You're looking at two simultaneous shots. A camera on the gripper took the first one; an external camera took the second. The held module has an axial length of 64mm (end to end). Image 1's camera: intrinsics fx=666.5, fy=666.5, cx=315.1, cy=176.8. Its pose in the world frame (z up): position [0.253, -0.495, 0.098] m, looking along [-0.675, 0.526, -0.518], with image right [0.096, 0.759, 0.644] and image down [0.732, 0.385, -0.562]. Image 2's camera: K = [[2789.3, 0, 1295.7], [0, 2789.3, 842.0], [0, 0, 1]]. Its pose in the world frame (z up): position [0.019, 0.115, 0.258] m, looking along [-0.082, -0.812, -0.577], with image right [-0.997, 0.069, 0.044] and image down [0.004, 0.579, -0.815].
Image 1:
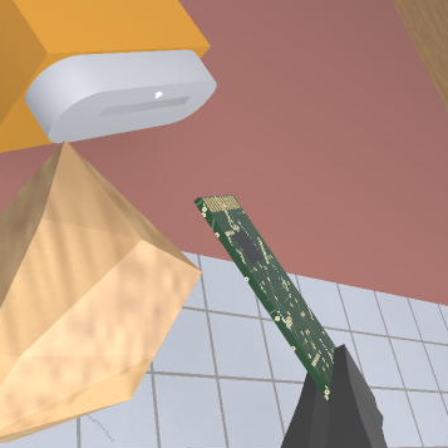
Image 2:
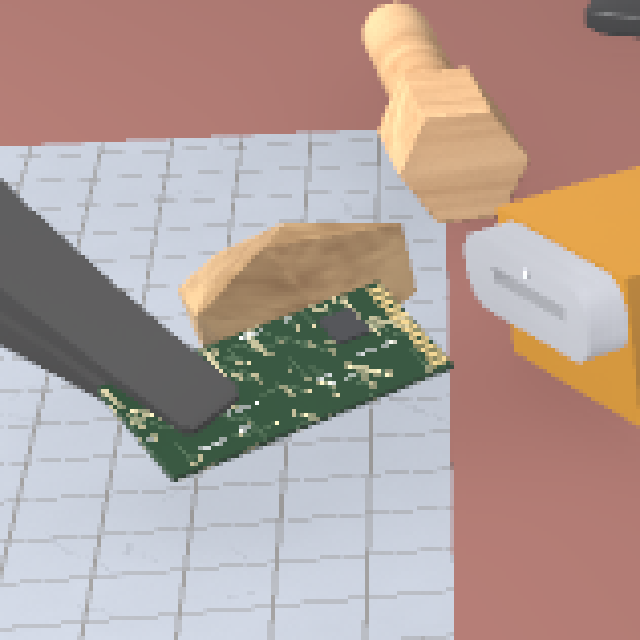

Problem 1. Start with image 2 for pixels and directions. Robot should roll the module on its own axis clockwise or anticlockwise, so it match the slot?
anticlockwise

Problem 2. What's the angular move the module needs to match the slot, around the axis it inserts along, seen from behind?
25 degrees counterclockwise
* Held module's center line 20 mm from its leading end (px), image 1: (264, 271)
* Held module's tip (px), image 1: (214, 197)

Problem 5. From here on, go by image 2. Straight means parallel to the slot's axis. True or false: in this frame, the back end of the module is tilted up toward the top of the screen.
False

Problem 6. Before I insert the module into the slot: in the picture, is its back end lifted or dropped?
Dropped
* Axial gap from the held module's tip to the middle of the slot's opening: 27.1 mm

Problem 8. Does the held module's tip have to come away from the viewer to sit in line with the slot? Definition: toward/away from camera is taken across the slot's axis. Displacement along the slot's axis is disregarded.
Yes
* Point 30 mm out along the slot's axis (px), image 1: (218, 210)
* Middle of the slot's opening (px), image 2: (528, 294)

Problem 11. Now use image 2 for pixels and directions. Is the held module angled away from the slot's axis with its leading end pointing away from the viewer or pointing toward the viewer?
Away
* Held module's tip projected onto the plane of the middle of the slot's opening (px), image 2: (528, 289)
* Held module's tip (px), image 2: (415, 324)
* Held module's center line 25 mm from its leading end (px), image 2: (310, 365)
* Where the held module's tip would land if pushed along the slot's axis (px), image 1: (150, 103)

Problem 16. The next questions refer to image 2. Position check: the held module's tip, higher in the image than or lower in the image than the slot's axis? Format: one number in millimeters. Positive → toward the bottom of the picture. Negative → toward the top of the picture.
-0.9
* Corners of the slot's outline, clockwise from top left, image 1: (105, 108), (191, 96), (183, 104), (97, 117)
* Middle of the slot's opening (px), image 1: (147, 106)
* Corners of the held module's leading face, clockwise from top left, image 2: (378, 280), (454, 363), (453, 368), (378, 285)
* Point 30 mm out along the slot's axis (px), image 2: (403, 332)

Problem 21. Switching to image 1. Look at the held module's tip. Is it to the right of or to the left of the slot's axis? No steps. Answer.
Right

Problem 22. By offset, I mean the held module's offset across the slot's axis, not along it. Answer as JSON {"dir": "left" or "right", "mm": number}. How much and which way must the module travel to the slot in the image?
{"dir": "left", "mm": 1.0}
